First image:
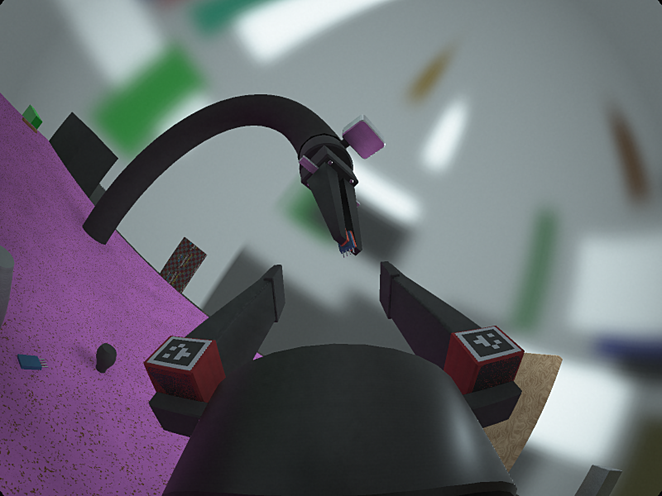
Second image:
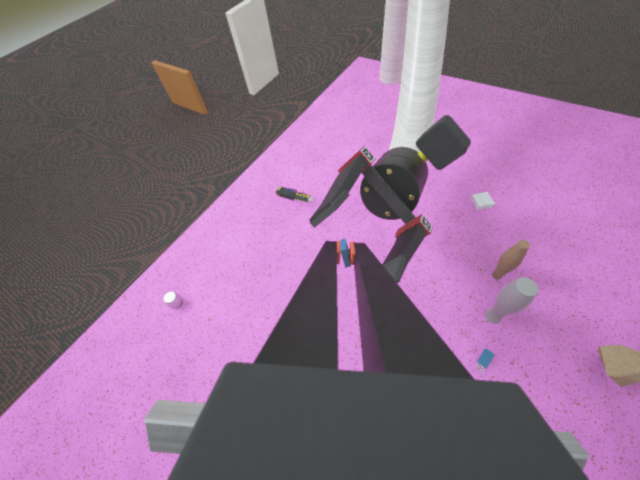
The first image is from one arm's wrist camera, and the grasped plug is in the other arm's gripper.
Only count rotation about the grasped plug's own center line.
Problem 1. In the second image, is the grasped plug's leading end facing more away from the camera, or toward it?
Away
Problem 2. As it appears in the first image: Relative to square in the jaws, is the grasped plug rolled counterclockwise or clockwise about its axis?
Clockwise
